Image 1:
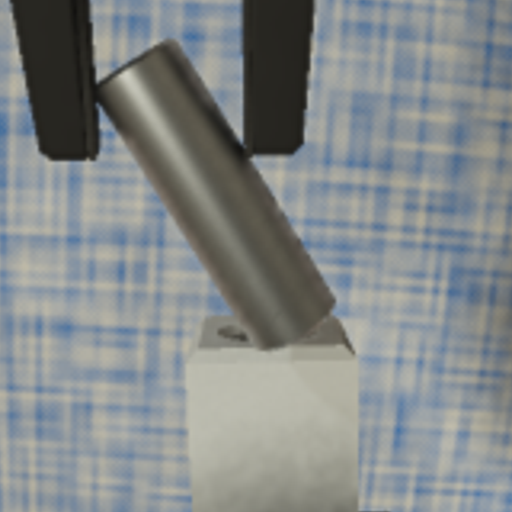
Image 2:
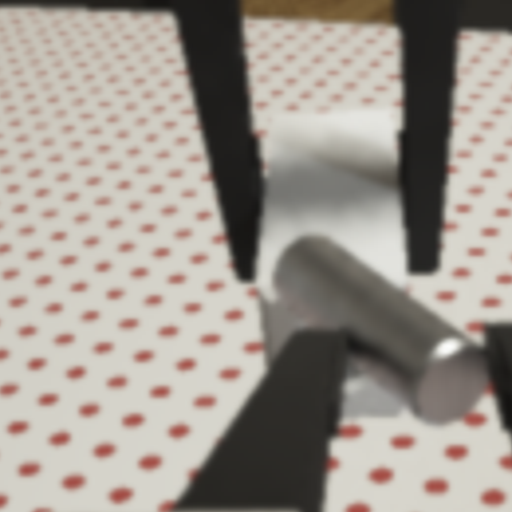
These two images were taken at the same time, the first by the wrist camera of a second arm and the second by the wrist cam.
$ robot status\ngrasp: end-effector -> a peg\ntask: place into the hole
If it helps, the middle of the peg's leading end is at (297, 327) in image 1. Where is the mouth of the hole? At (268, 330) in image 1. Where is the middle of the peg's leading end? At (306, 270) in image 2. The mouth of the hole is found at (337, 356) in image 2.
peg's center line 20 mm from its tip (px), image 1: (205, 178)
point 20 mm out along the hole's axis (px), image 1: (264, 178)
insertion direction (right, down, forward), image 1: [0.04, 0.96, 0.26]
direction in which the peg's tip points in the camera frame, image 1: [0.53, 0.80, 0.29]
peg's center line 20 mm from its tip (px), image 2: (383, 331)
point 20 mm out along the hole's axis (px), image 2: (337, 447)
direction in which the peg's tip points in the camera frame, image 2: [-0.47, -0.29, 0.83]
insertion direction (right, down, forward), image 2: [0.01, -0.47, 0.88]
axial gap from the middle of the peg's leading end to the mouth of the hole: 4 mm
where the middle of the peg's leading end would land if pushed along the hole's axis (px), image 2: (307, 255)
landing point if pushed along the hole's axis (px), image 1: (298, 359)
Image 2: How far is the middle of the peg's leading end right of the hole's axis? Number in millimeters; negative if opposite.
-4
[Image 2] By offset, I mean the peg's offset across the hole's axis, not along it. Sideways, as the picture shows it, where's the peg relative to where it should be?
Too far left
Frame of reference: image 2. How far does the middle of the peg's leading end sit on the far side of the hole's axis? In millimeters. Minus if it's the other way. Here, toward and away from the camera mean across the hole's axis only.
-17
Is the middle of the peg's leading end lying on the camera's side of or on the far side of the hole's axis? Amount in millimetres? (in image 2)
17 mm to the camera's side
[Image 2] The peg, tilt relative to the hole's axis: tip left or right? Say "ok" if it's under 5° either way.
left
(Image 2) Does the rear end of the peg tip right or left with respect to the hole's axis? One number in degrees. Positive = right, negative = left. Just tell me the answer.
29
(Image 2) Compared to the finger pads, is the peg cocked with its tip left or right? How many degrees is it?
31° left
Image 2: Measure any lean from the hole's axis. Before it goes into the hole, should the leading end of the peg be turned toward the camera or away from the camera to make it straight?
toward
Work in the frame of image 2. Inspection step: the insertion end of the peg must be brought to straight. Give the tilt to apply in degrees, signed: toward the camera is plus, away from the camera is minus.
9°
